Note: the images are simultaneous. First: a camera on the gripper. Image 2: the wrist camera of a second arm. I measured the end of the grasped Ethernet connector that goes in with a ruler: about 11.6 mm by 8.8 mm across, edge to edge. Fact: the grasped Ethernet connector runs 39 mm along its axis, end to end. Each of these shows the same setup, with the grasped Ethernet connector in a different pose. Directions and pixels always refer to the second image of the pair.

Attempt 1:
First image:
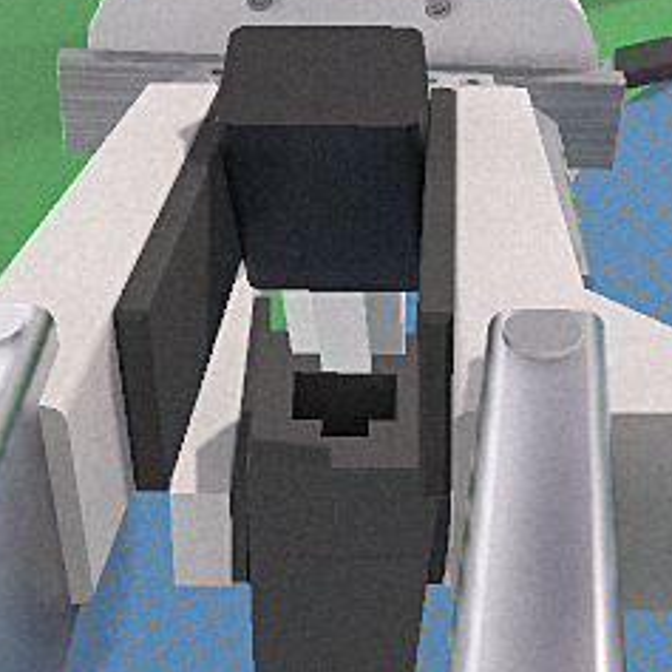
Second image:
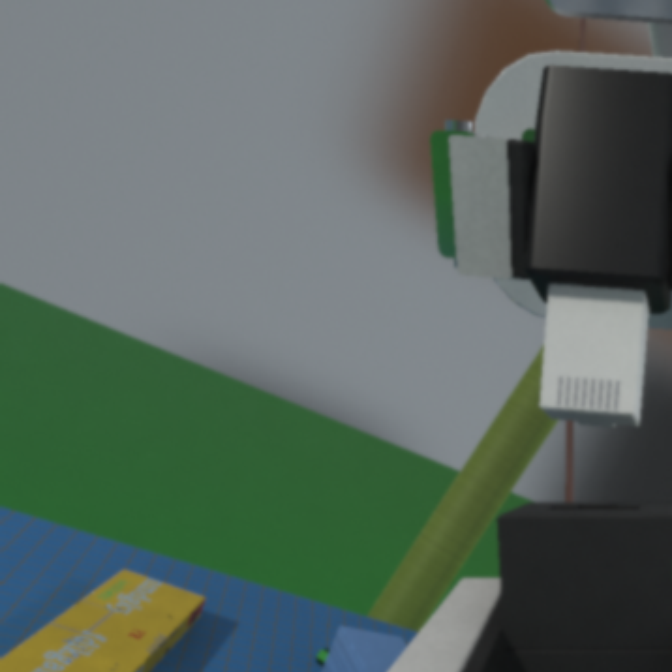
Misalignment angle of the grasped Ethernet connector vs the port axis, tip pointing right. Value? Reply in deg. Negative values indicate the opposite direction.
-6

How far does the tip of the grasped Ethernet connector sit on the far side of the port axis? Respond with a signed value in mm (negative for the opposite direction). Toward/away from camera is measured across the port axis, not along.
0

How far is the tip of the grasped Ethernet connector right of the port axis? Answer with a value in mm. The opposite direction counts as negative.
0

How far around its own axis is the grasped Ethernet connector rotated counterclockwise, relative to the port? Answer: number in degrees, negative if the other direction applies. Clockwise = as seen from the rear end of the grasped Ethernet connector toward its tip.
-3
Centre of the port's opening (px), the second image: [593, 507]
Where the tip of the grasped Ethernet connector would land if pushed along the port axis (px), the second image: [593, 507]

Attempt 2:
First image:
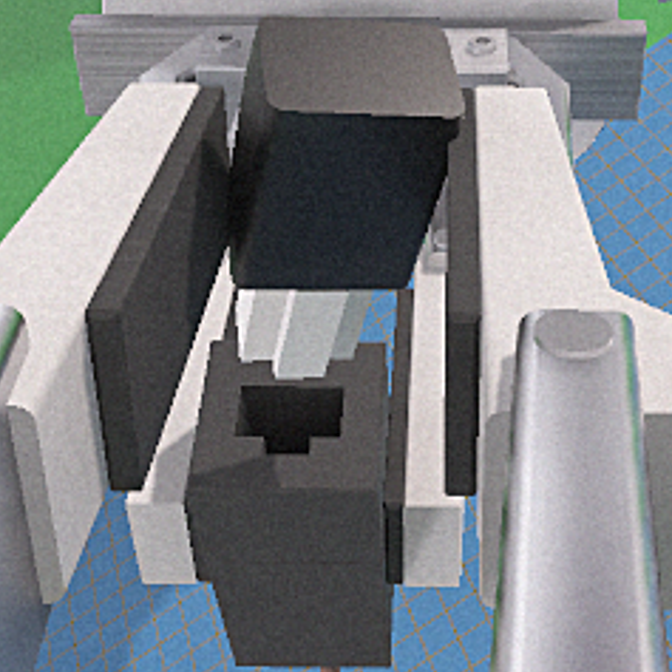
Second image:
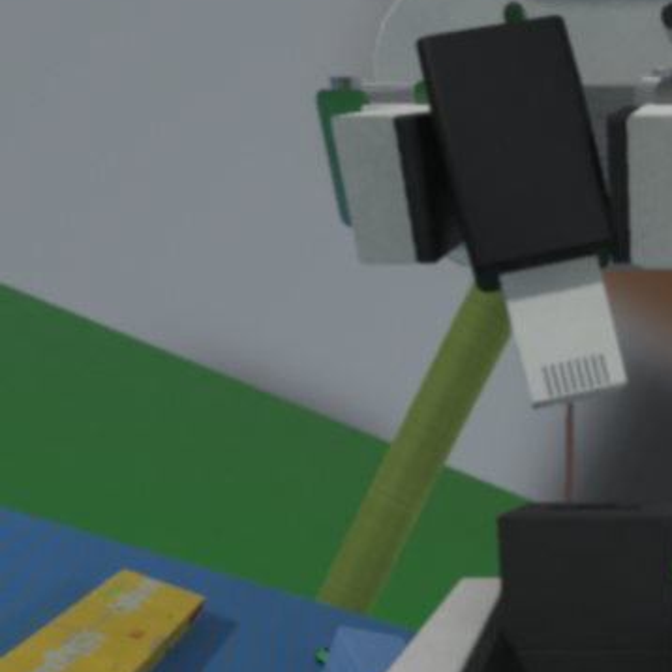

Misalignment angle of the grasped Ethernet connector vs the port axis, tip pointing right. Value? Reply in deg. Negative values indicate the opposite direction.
13

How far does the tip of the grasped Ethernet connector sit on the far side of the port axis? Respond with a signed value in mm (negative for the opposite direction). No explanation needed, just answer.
0

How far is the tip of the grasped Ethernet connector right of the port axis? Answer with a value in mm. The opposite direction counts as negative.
-2

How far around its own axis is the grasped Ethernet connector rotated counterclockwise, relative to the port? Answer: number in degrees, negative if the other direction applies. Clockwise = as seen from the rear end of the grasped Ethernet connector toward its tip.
11
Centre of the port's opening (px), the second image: [593, 507]
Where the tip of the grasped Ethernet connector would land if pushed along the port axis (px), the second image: [581, 508]

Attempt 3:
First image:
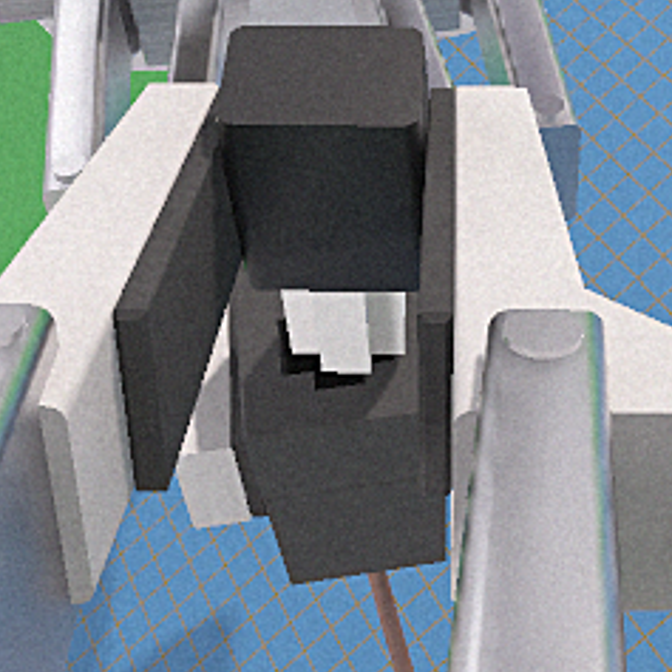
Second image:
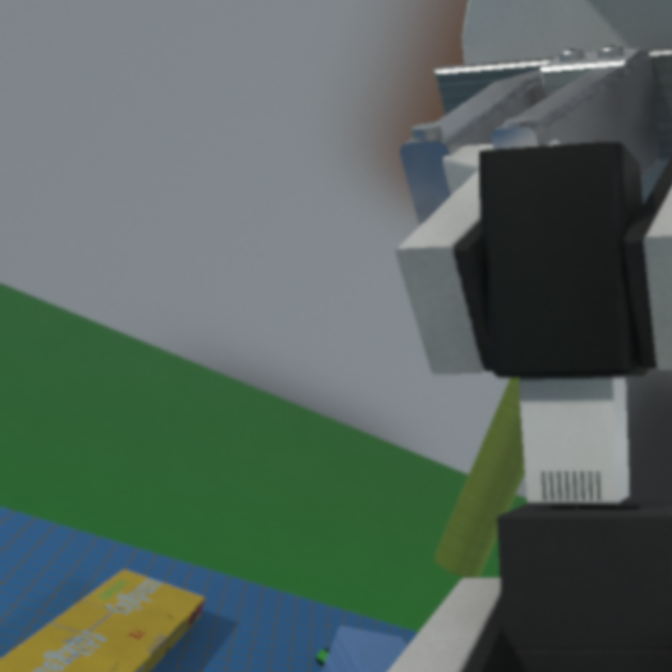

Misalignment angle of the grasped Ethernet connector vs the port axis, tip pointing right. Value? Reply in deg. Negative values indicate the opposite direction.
1

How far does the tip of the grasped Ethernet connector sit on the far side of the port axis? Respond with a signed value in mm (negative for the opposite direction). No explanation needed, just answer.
0

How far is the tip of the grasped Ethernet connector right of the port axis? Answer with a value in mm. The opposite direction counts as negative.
-2

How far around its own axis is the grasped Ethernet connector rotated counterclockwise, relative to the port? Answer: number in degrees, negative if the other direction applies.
-9
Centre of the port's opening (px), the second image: [593, 507]
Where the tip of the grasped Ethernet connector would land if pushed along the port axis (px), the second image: [579, 508]

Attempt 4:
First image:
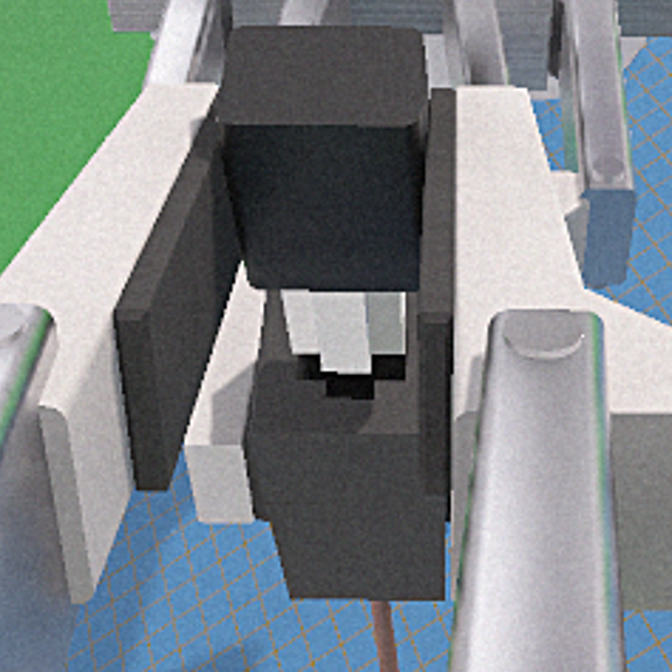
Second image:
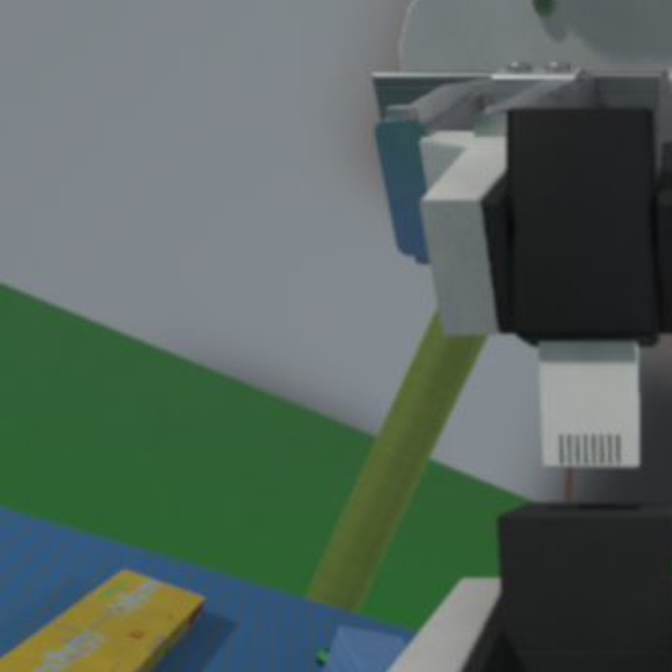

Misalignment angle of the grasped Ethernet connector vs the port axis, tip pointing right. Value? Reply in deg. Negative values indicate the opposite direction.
0

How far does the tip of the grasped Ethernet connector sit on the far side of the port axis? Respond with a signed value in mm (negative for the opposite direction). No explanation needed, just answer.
0

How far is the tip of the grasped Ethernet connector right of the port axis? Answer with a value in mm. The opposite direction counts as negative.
0

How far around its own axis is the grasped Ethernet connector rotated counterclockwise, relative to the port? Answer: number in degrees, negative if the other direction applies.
0
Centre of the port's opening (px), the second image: [593, 507]
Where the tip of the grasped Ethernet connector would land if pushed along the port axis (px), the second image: [593, 507]
